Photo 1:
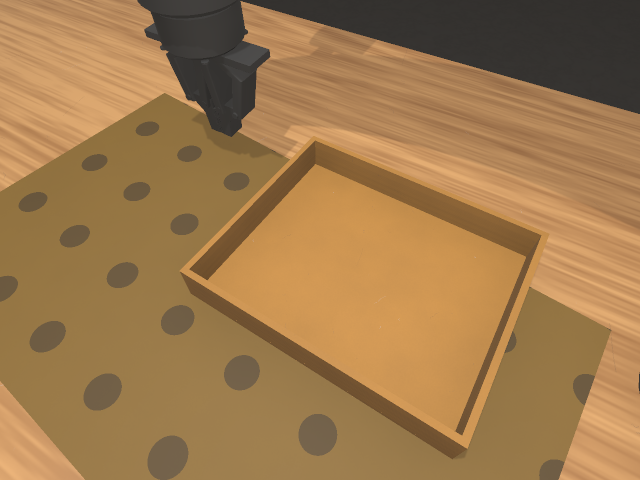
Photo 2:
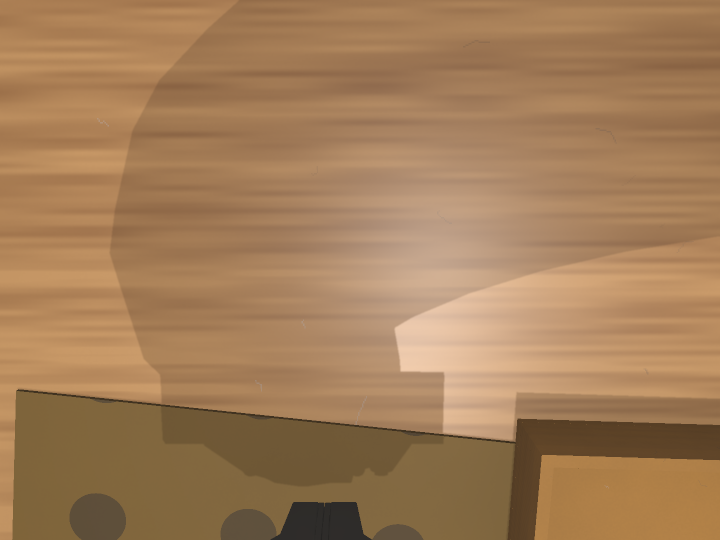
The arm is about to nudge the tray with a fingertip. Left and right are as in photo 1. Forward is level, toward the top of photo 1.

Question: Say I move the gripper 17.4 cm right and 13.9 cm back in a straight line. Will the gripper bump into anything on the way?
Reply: Yes.
